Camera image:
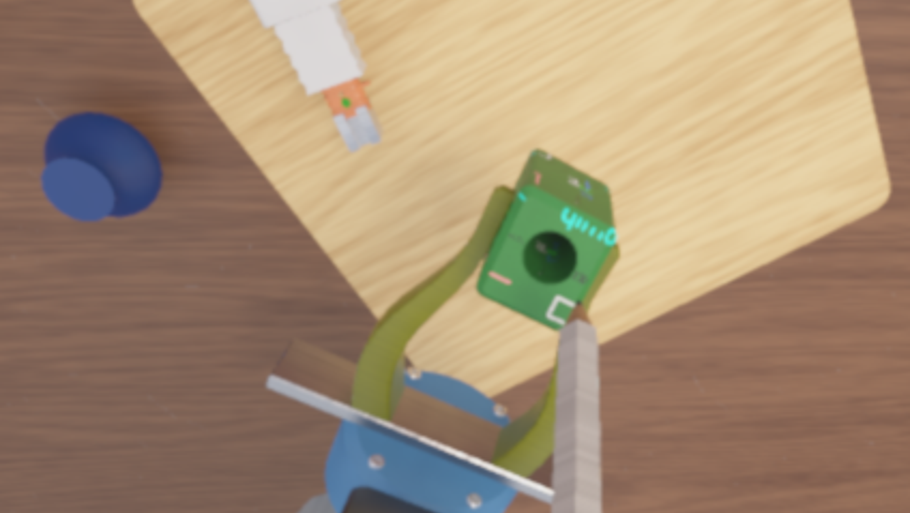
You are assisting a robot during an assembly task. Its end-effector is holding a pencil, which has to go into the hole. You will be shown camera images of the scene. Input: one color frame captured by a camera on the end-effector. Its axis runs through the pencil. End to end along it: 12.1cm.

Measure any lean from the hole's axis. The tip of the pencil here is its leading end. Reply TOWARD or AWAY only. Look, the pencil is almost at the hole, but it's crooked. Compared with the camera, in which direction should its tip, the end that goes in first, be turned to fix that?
AWAY
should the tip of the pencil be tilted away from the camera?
yes
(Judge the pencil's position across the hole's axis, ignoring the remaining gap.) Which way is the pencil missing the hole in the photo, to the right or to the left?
It's missing it to the right.
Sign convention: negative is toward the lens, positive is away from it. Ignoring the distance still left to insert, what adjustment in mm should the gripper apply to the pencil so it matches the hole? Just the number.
-2
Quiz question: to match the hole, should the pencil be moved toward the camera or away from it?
Toward it
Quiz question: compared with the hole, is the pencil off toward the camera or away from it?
Away from it
